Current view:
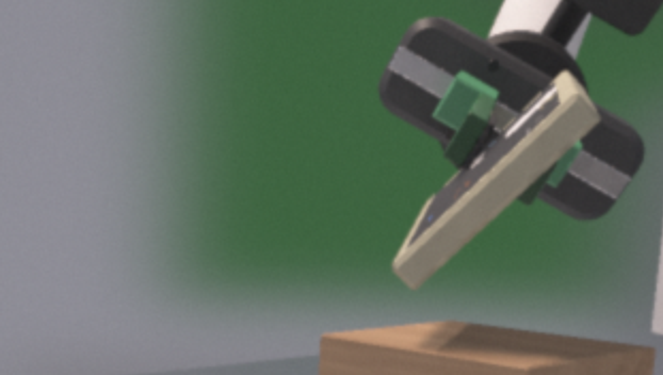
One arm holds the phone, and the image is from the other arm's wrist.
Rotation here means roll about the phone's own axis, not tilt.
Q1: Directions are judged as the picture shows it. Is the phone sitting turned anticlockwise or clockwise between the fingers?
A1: clockwise
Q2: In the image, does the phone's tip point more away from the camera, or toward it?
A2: toward
